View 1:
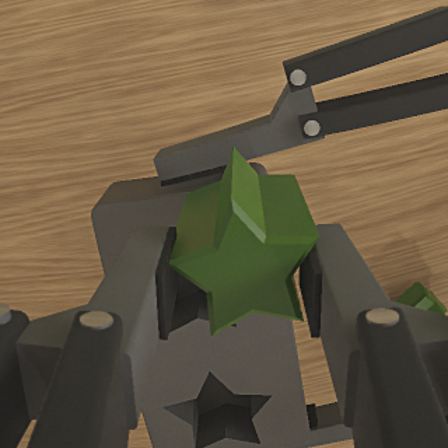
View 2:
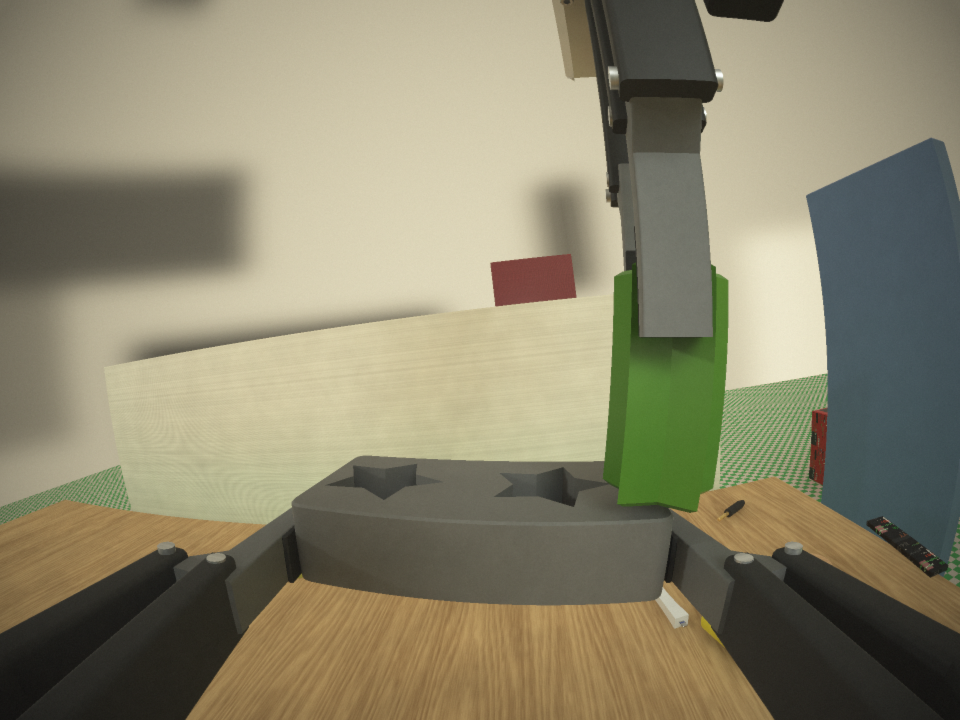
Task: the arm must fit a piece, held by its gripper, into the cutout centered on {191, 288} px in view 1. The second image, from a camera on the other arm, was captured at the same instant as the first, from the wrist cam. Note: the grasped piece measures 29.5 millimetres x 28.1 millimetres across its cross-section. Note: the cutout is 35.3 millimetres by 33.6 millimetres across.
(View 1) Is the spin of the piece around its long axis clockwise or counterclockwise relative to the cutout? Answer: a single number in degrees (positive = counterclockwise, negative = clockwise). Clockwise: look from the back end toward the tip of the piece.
1
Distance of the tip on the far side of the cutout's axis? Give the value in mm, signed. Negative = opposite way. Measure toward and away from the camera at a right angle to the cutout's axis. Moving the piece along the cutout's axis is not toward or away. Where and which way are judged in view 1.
-30
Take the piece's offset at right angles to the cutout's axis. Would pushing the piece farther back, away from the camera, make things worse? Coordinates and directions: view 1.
No
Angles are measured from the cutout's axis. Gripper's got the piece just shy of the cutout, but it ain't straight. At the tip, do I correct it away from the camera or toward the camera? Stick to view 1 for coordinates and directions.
Toward
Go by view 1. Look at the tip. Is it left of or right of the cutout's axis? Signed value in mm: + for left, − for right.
-13
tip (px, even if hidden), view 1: x=243, y=200
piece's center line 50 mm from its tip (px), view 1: x=245, y=266
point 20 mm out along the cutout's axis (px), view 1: x=186, y=321
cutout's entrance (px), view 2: x=548, y=484
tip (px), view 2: x=657, y=494
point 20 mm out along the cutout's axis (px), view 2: x=549, y=416
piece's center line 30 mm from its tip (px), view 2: x=669, y=373
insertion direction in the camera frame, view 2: [0.00, 1.00, 0.04]
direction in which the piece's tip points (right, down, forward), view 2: [-0.03, 1.00, 0.05]
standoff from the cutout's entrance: 3 mm
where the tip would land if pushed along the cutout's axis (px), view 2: x=655, y=507
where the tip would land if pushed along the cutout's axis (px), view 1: x=243, y=196
